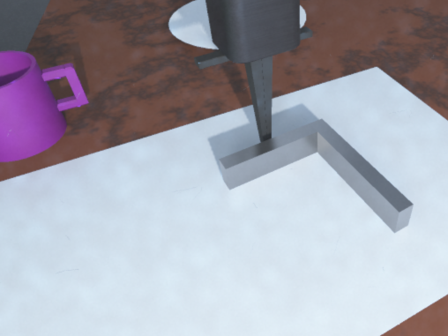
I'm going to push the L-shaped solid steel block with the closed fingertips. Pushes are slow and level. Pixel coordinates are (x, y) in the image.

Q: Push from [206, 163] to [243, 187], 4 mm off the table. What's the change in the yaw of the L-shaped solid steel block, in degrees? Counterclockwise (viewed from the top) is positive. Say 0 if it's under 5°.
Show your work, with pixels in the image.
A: In the image, it goes mostly right.
The center of mass is at [318, 163]. Projected to the push's height, it's at [318, 170].
The push's line passes below the center of mass.
Pushing right, below the center of mass, turns it counterclockwise.
Answer: 16
